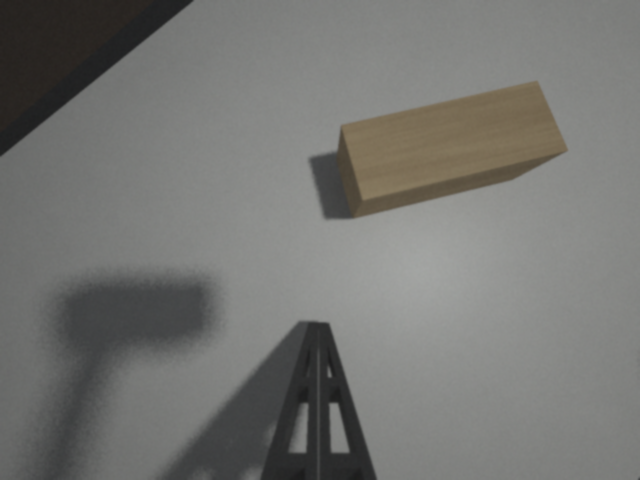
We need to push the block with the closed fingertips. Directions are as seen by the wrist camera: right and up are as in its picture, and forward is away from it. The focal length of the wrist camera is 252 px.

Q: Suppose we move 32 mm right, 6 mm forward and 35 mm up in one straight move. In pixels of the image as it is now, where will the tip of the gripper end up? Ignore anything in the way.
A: [389, 247]

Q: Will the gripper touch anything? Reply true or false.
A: false
